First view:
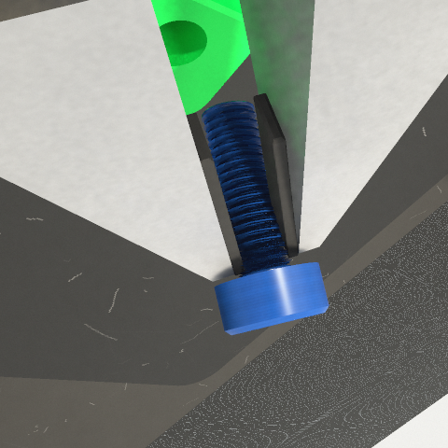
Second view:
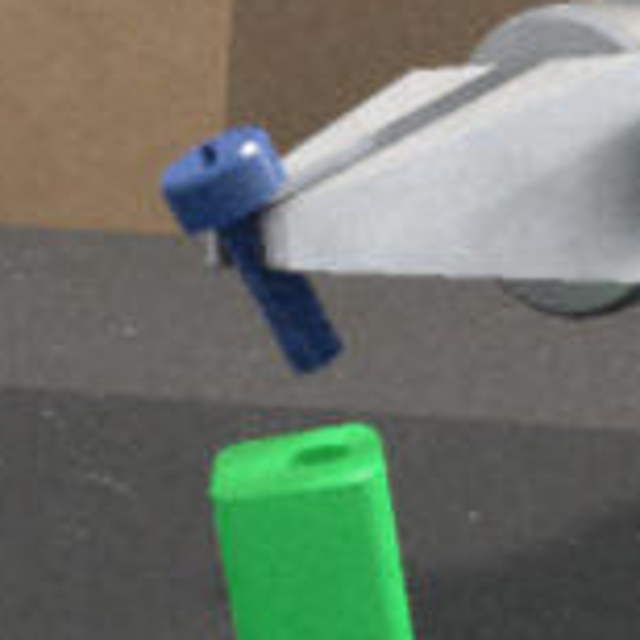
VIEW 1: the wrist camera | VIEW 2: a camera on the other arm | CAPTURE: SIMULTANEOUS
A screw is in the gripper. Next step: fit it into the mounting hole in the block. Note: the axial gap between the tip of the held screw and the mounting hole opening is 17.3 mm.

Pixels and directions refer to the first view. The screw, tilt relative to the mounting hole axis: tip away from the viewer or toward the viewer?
toward
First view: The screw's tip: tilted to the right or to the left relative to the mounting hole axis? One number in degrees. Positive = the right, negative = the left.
+6
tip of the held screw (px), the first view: (227, 110)
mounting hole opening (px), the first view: (177, 44)
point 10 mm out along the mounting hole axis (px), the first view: (192, 84)
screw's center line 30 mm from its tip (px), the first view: (266, 271)
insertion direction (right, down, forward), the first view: [-0.35, -0.87, 0.35]
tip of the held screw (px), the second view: (318, 359)
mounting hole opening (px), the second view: (318, 454)
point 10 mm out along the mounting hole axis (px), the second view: (308, 398)
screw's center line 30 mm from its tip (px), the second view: (236, 206)
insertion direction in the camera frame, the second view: [0.17, 0.95, 0.24]
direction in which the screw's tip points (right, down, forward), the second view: [0.46, 0.81, 0.35]
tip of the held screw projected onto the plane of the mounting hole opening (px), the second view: (334, 458)
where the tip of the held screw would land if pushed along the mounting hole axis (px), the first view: (201, 39)
